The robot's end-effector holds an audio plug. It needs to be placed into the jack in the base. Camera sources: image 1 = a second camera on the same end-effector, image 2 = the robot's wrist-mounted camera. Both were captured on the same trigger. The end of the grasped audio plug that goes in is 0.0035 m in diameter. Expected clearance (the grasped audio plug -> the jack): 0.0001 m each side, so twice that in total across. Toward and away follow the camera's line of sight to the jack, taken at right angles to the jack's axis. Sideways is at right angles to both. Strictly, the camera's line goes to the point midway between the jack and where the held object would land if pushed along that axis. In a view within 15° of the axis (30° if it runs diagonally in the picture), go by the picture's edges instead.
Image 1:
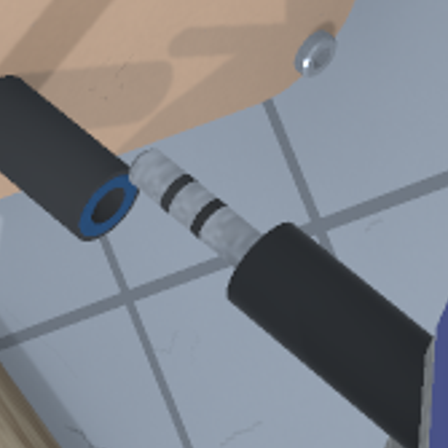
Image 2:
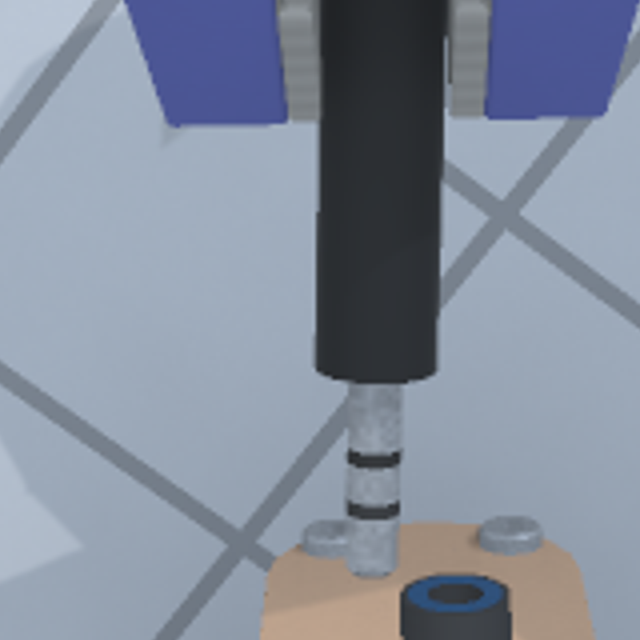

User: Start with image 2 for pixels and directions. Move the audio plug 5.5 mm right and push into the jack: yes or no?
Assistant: No. Swing the audio plug's rear end 3° left and 2° toward the camera, pivoting on its leading end. Then make that move, and guide it straight in.
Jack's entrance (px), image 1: (108, 205)
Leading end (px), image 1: (140, 162)
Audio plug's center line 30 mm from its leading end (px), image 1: (410, 385)
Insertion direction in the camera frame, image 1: [-0.77, -0.52, 0.37]
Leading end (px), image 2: (371, 572)
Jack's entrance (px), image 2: (455, 594)
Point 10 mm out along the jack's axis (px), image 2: (453, 450)
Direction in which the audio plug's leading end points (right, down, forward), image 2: [-0.02, 0.97, 0.24]
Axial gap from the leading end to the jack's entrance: 1.5 mm
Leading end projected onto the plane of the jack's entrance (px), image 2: (371, 593)
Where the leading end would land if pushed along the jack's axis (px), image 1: (128, 152)
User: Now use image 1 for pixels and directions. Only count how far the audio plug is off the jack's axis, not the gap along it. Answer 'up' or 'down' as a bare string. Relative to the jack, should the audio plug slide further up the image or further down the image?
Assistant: down
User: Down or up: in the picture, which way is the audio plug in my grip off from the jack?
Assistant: up
